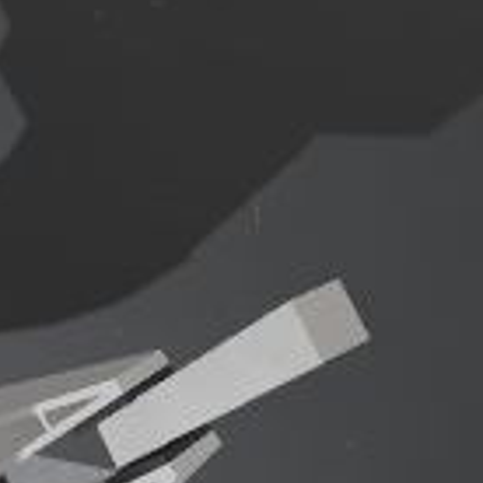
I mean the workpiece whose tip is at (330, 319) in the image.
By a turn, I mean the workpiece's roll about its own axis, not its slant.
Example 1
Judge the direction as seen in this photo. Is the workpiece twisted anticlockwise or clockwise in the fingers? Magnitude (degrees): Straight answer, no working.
clockwise, 8°
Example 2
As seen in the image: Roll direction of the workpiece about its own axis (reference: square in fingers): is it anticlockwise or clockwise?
clockwise
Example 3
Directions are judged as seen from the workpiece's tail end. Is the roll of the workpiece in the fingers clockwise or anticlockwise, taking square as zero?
anticlockwise
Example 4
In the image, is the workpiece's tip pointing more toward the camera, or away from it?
toward
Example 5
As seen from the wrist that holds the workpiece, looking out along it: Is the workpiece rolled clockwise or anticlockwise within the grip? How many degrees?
anticlockwise, 8°
